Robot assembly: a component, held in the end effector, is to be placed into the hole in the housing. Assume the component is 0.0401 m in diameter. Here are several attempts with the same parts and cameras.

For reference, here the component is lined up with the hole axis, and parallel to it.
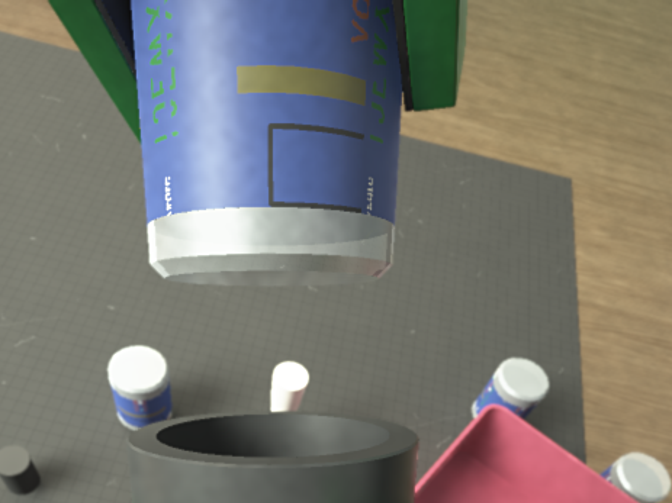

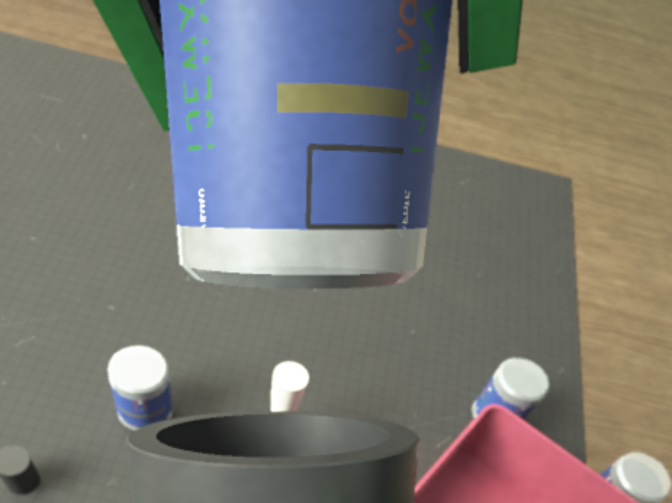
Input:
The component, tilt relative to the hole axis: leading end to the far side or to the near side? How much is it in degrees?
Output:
Far side, 9°
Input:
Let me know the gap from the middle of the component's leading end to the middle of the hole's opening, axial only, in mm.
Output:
26.6 mm

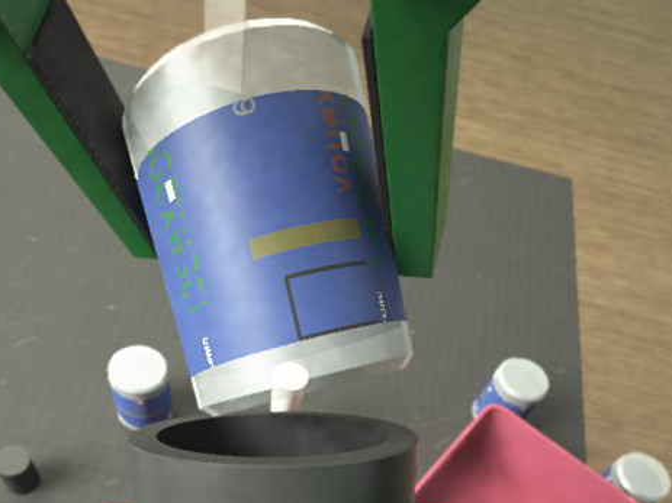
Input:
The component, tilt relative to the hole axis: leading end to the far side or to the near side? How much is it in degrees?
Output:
Near side, 7°
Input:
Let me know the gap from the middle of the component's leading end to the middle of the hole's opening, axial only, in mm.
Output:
6.7 mm

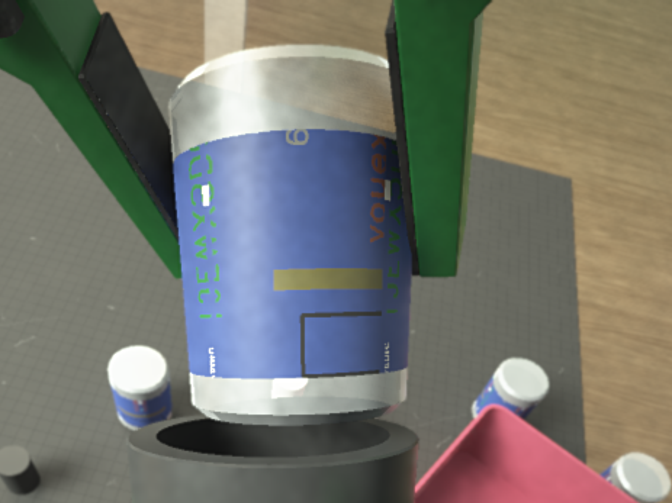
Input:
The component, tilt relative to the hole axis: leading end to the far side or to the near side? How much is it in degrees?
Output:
0°
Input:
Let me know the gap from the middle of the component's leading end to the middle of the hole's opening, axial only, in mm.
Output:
3.5 mm

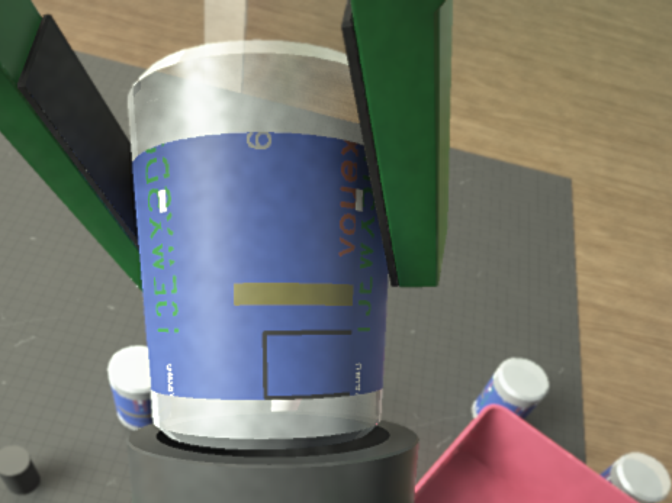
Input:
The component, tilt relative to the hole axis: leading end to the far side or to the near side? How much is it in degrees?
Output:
0°
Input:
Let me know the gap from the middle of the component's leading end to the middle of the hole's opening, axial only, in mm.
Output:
1.0 mm

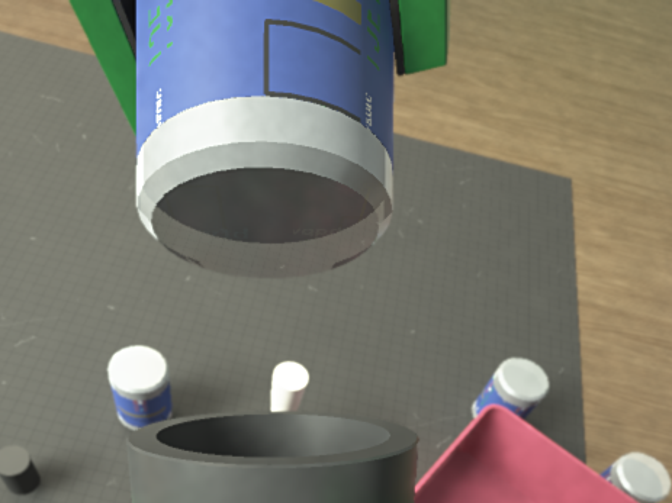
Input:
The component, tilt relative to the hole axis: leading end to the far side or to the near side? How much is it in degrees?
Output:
Near side, 18°
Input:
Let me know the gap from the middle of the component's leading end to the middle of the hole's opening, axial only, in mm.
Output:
32.6 mm

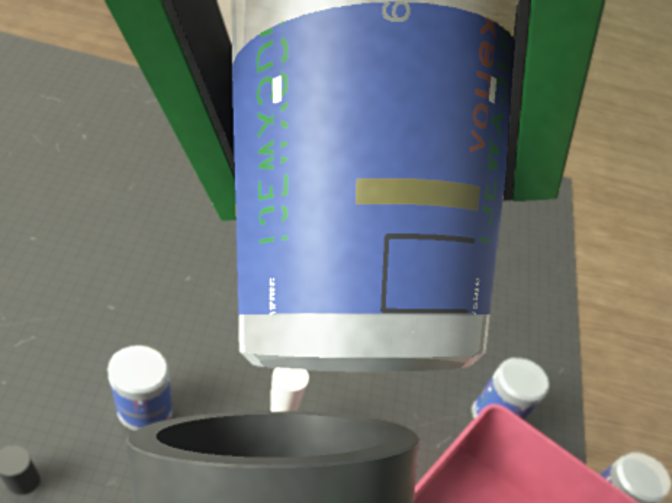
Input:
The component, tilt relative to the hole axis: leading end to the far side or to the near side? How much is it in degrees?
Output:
0°
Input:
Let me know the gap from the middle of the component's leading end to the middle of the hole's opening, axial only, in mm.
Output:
12.7 mm

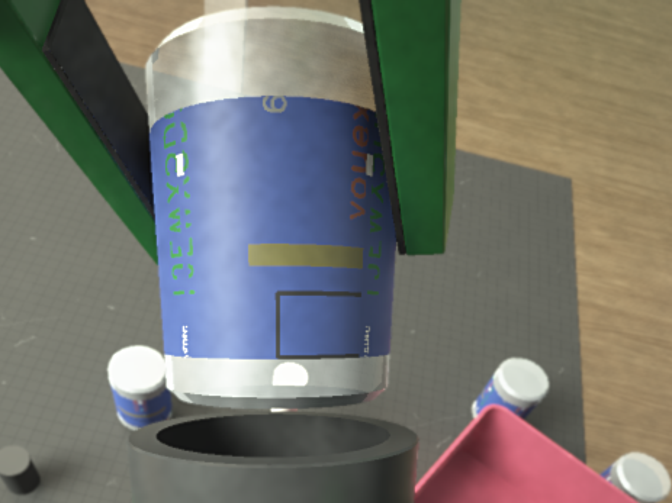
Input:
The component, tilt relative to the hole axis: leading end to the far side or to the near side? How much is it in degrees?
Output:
0°
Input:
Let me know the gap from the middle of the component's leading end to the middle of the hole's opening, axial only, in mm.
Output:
6.4 mm
